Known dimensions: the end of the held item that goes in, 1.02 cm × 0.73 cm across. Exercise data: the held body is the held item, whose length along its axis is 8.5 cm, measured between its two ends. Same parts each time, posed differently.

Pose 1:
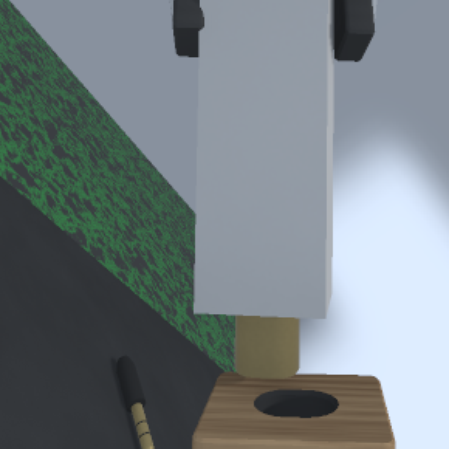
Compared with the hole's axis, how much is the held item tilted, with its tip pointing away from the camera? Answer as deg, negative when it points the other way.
0.0
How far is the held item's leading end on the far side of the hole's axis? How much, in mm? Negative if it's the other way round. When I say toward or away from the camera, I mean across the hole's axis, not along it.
8
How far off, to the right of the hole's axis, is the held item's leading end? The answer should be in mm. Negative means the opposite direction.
-4
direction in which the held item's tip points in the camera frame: [-0.01, 1.00, -0.06]
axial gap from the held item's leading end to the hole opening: 2 mm

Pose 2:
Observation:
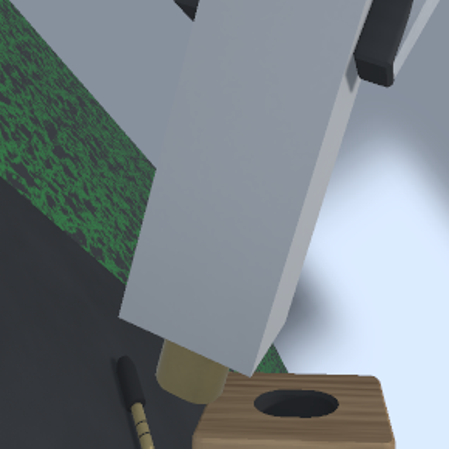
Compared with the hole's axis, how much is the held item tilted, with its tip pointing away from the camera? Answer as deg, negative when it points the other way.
15.5
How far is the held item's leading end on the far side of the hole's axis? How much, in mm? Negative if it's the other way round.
2
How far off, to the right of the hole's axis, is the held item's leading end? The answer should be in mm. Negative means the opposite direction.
-15
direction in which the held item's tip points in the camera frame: [-0.28, 0.94, 0.18]
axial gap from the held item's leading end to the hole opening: 2 mm

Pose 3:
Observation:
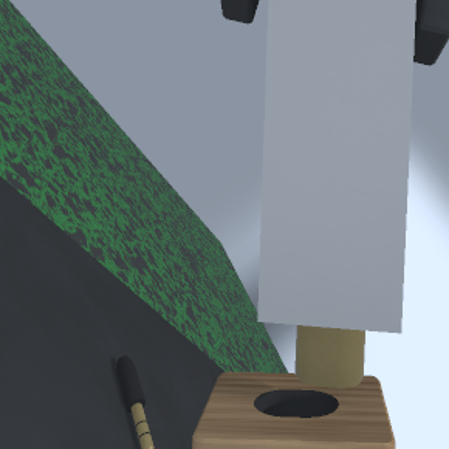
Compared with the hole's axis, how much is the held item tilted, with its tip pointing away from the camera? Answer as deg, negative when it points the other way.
5.8
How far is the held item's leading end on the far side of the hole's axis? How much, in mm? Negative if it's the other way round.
3
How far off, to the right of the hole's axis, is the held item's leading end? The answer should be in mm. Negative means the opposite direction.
5
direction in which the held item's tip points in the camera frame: [-0.04, 1.00, 0.04]
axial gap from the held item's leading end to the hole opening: 3 mm
